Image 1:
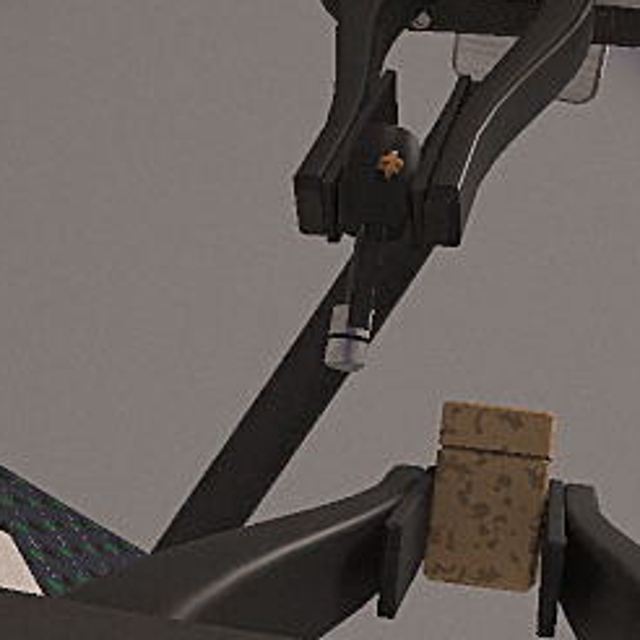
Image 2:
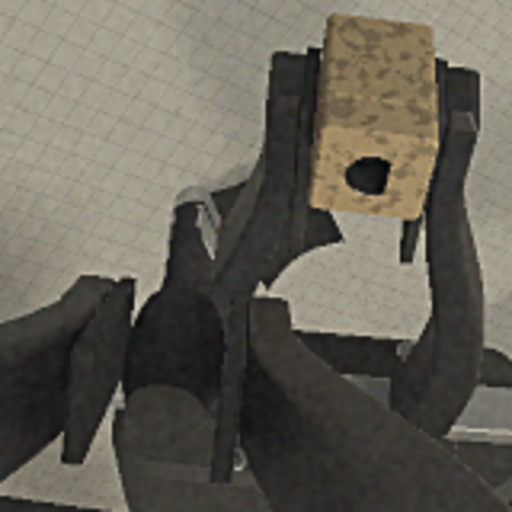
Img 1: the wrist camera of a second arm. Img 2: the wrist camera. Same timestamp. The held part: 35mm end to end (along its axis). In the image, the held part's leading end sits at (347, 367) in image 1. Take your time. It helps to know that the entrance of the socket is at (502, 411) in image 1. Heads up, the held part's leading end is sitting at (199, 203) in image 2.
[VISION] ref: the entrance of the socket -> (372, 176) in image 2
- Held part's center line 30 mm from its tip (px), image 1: (382, 166)
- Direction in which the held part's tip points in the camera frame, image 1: [-0.13, 0.98, -0.17]
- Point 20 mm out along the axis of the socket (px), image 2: (369, 298)
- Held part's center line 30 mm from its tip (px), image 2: (171, 381)
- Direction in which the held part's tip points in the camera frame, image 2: [0.10, -0.65, 0.75]
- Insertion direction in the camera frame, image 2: [0.11, -0.72, 0.69]
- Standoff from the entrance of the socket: 3.1 mm
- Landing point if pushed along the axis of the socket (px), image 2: (202, 186)
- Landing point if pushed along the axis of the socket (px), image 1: (344, 389)
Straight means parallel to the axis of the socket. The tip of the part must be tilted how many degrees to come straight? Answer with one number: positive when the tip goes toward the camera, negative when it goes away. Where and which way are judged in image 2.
+5.1°
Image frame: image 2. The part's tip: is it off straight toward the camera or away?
Away, by 5.1°.
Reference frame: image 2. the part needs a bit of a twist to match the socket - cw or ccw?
cw
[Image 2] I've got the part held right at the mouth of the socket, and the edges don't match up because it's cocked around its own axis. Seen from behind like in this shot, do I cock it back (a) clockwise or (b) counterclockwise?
a
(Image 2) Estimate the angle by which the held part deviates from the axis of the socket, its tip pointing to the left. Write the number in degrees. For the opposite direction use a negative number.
0.2
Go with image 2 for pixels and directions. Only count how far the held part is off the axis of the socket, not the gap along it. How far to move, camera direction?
4.5 mm toward the camera.
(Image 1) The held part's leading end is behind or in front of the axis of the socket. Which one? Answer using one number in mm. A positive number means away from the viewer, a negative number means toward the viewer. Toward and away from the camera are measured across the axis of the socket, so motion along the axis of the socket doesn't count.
-1.7
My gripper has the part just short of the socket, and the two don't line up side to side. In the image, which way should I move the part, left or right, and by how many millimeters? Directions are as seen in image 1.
Right, 22.0 mm
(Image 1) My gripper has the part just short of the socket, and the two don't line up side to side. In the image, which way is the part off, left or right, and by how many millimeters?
Left, 22.0 mm
